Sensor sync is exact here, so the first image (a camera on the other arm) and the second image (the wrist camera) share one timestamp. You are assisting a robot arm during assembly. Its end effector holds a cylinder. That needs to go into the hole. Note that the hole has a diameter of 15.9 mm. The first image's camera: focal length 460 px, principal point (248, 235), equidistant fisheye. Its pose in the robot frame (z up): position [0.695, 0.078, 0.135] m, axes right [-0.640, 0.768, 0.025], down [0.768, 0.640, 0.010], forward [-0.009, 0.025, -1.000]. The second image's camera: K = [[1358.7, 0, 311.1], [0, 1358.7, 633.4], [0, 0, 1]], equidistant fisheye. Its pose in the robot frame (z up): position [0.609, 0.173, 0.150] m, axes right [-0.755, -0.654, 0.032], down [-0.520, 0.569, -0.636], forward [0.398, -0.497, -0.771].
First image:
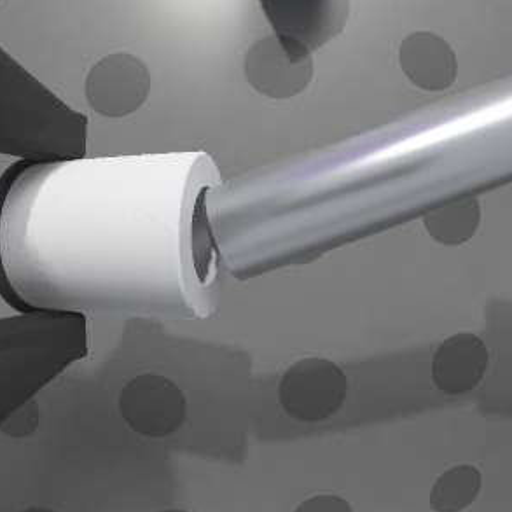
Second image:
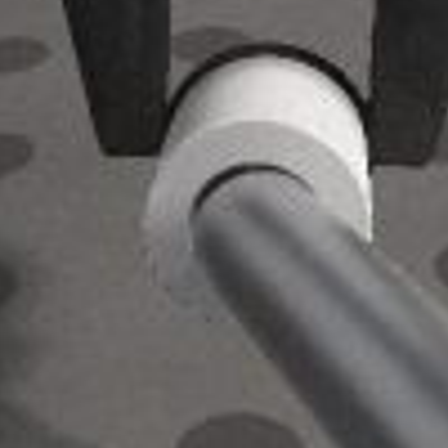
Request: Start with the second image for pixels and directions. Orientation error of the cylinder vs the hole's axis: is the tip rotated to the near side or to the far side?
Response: Far side
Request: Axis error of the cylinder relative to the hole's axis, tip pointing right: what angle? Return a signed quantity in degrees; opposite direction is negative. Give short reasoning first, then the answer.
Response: Tip at (255, 233)
50 mm back along its center line: (433, 423)
If it were straight, that would be at (227, 445)
The difference has a component of 202.2 px right
At about 12.12 px/mm, that's 202.2 / 12.12 = 16.7 mm
Its back end leans asin(16.7 / 50) = 20° that way, so its tip points left
Answer: -20
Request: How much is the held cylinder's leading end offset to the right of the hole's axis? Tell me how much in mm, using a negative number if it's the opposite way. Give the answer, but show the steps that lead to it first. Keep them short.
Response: Tip at (255, 233), hole at (256, 227)
Gap along the axis ≈ 2.5 mm
Pushed straight in, it lands at (256, 226)
Its miss has a component of 0.0 px right
Scale that way ≈ 8.66 px/mm
Offset = 0.0 / 8.66 = 0.0 mm
Answer: 0.0
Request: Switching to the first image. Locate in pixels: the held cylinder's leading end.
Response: (222, 235)
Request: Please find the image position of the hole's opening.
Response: (207, 235)
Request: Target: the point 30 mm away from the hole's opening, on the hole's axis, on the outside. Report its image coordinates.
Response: (399, 235)
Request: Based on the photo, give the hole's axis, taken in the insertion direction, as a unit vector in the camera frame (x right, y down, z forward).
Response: [-0.98, 0.00, 0.21]
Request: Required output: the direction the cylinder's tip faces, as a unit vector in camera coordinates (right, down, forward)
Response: [-0.92, 0.34, 0.22]
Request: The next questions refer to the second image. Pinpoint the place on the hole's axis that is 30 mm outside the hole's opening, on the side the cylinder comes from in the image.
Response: (242, 333)
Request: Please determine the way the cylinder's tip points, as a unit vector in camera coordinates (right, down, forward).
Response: [-0.33, -0.56, 0.76]
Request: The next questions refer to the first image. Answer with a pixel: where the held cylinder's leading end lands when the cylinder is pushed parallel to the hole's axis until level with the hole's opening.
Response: (207, 235)
